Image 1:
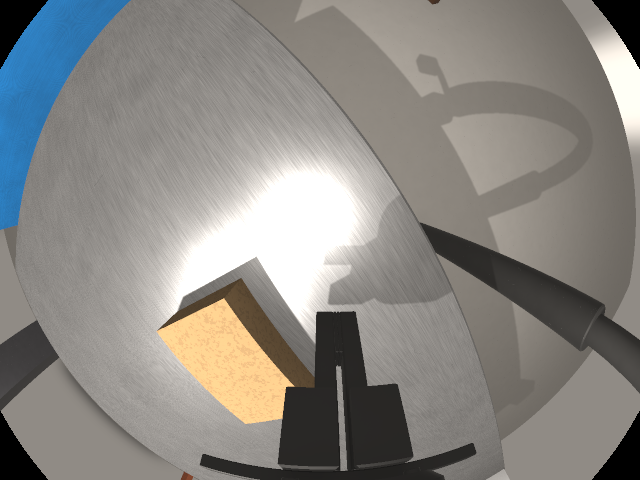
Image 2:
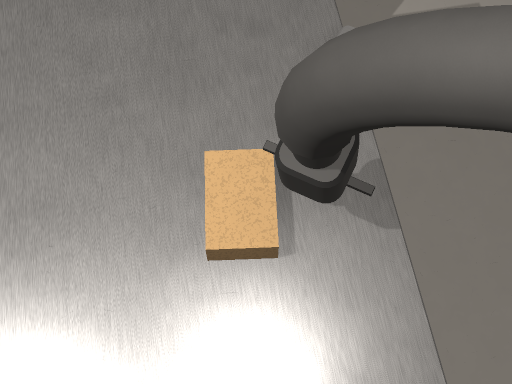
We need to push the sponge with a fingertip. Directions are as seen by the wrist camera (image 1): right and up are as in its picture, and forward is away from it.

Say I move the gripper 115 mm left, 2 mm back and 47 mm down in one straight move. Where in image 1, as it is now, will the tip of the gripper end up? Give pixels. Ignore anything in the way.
[177, 367]

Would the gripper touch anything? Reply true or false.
true

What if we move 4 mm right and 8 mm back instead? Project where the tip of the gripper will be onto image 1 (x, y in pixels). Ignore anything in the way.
[344, 324]

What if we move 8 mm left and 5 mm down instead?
[322, 326]
